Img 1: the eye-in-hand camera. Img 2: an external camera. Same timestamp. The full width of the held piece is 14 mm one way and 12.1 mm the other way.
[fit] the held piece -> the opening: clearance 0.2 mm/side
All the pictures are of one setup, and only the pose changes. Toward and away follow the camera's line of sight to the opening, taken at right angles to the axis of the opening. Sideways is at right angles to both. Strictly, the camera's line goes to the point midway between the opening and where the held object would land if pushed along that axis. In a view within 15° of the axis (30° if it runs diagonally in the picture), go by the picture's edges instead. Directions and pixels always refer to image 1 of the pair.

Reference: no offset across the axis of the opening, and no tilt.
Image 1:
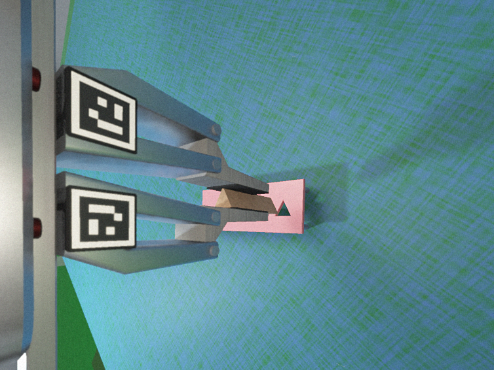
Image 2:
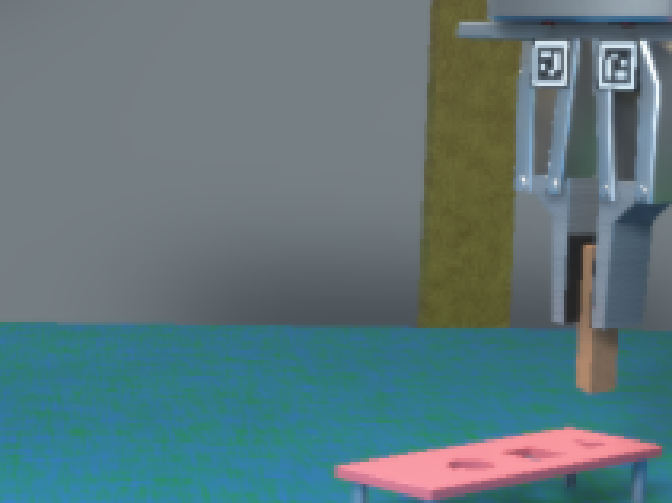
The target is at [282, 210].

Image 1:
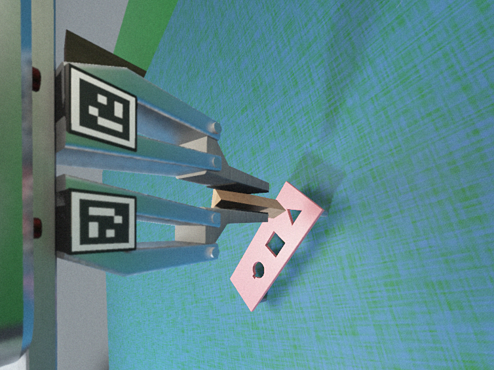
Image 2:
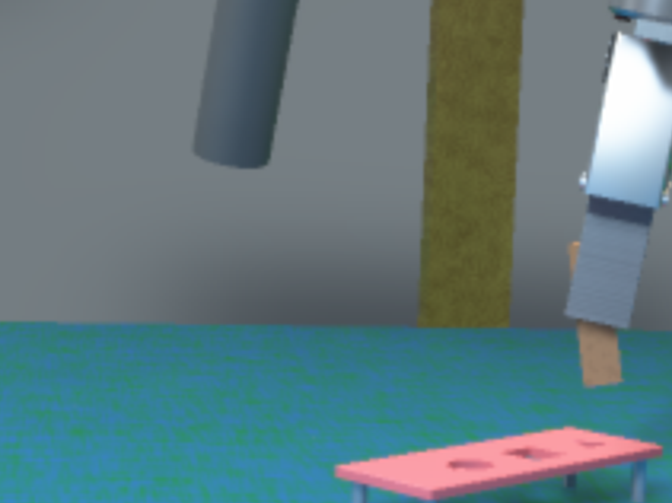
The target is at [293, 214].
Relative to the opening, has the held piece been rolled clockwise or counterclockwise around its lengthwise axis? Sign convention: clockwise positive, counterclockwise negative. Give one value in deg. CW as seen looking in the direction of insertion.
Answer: 32

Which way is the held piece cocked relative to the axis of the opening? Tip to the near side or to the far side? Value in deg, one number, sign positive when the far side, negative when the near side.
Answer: -9

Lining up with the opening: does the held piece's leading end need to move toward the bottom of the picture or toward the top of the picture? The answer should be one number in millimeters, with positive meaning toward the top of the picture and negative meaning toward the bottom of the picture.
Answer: -2.1

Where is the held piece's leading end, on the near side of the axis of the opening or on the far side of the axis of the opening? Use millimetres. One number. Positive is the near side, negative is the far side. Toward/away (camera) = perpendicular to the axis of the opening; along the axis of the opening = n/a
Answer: 1.5
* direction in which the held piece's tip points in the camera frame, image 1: [0.80, 0.06, 0.60]

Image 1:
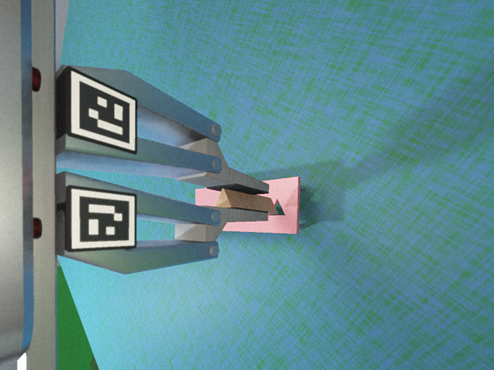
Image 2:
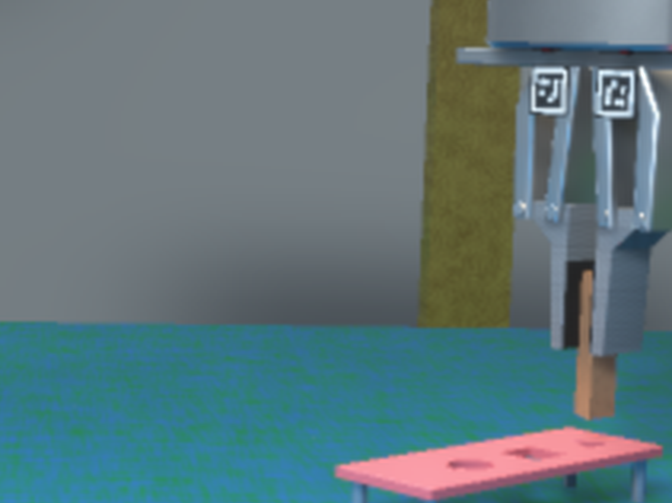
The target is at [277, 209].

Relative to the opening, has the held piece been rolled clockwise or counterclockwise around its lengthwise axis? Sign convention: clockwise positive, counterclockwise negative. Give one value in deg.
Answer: 0

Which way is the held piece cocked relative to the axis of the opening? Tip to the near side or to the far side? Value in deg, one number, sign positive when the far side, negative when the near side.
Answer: 0

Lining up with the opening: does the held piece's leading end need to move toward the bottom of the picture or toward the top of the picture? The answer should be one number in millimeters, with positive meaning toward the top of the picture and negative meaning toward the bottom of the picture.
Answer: 0.0

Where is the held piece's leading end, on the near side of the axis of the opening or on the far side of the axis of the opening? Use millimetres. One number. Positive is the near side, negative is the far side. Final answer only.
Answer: 0.1
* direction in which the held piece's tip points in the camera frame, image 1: [0.57, -0.01, 0.82]

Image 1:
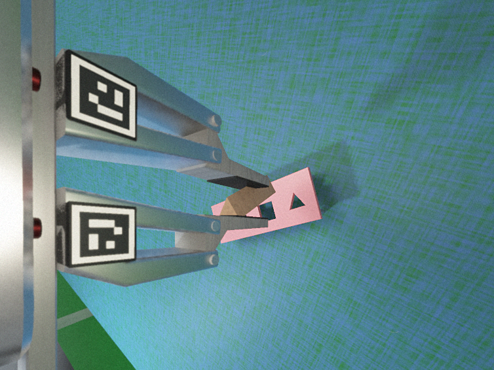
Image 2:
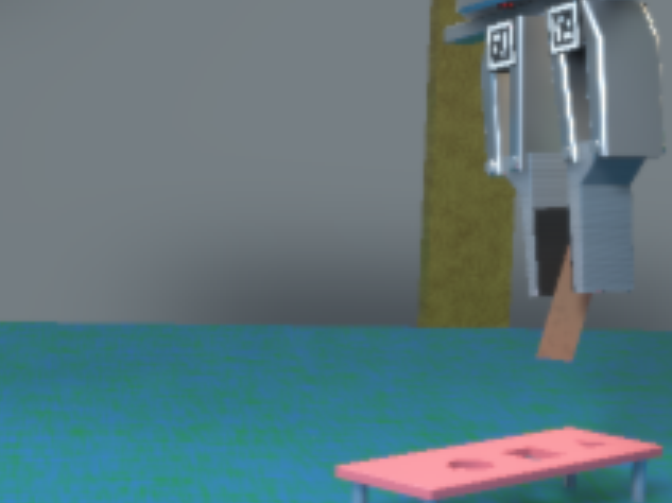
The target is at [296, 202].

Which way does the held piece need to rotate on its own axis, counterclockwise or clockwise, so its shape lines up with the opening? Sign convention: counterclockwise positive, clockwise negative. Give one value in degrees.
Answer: 25

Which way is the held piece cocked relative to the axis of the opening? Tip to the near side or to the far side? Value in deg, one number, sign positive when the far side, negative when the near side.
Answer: 4

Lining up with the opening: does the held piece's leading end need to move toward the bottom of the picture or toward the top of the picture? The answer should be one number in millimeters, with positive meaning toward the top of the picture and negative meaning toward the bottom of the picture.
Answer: -14.4

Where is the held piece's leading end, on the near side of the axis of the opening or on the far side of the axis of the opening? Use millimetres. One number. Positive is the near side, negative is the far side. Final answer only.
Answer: -9.1
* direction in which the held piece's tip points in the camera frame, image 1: [0.46, -0.45, 0.76]

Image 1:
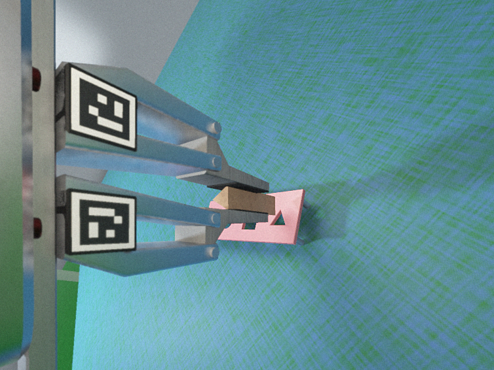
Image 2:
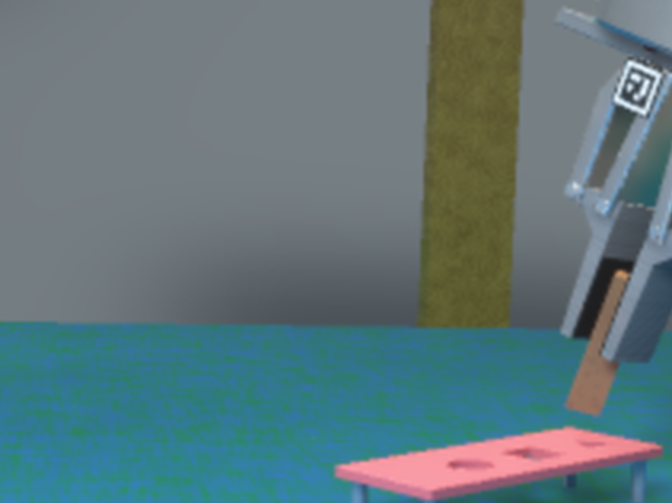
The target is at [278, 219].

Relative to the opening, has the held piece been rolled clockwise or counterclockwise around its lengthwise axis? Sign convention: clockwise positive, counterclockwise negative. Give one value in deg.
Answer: 27

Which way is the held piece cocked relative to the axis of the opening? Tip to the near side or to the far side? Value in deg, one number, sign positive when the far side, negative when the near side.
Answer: 14

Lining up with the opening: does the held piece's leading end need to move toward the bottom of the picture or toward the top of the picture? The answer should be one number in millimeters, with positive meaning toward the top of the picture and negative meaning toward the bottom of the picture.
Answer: -5.5

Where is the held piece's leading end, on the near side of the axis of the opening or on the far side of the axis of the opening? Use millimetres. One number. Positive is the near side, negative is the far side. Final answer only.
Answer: -3.2
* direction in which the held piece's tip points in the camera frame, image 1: [0.57, -0.01, 0.82]

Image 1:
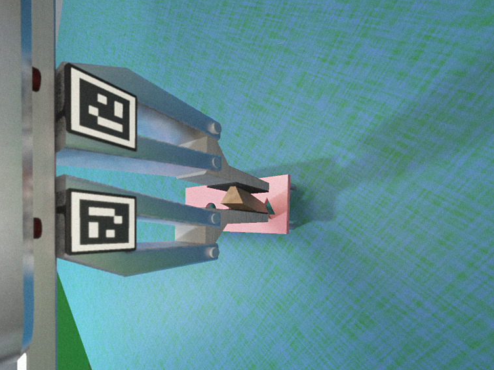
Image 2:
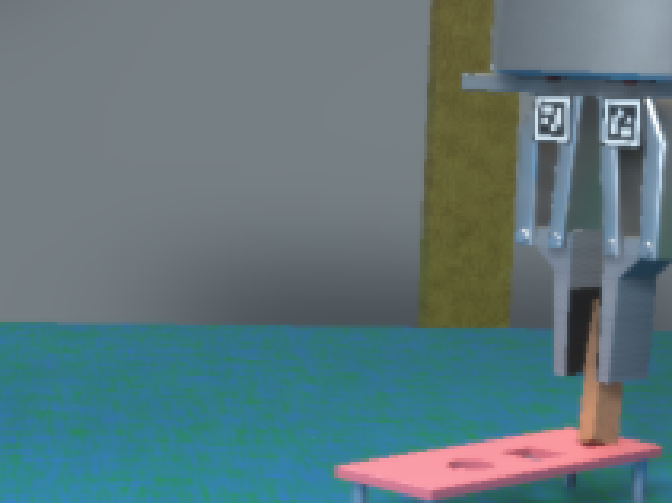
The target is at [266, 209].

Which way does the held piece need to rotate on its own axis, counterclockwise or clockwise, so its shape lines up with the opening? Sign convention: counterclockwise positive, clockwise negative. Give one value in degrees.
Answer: 0

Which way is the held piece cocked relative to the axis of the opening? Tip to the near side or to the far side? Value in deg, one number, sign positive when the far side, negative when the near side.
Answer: 13

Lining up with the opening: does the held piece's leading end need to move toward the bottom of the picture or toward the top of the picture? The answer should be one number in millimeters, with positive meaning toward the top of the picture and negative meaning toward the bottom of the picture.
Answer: 3.9

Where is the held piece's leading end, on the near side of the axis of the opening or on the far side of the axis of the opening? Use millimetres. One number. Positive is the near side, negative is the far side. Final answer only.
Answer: -1.6
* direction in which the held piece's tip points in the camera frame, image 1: [0.35, 0.11, 0.93]
